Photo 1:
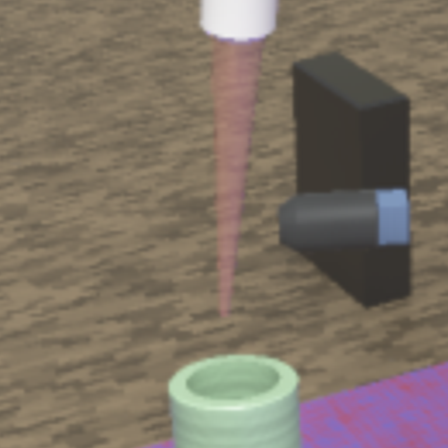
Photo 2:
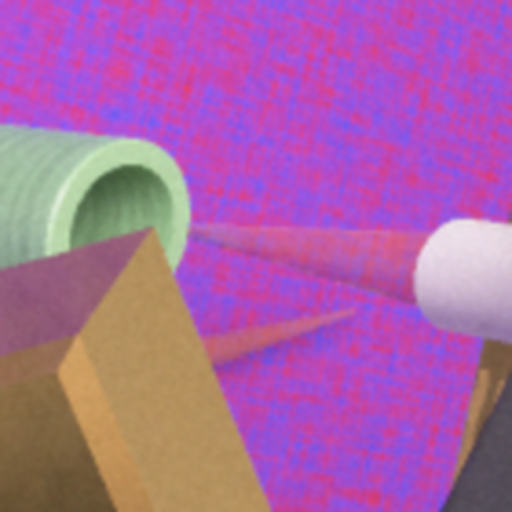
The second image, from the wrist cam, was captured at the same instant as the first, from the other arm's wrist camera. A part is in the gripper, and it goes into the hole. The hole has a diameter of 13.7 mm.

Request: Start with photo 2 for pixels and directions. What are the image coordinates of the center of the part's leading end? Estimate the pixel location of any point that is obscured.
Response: (192, 231)
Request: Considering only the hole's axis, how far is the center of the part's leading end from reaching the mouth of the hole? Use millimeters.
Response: 10.4 mm
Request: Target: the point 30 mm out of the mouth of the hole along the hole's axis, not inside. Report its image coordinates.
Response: (335, 261)
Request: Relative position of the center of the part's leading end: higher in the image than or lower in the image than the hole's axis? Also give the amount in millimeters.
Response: Higher, 0.9 mm
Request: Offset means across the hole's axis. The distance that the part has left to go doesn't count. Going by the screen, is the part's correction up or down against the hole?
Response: The correction is down on the screen.
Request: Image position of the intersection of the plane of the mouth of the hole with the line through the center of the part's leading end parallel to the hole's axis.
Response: (122, 221)
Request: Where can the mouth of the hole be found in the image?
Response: (123, 229)
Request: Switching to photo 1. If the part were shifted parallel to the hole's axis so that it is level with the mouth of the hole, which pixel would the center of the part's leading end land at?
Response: (229, 382)
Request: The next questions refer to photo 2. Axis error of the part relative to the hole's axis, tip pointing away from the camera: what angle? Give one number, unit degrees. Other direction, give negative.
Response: 12
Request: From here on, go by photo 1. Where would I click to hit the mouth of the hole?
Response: (233, 380)
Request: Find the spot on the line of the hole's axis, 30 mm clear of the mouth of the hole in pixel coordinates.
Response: (218, 179)
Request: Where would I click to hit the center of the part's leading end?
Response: (224, 315)
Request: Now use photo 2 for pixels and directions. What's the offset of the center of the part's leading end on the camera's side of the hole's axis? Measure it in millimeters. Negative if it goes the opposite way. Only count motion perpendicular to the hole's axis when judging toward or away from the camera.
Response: 0.3
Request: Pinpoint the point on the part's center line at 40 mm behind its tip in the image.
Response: (435, 270)
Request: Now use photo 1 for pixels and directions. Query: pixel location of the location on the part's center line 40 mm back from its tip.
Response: (236, 48)
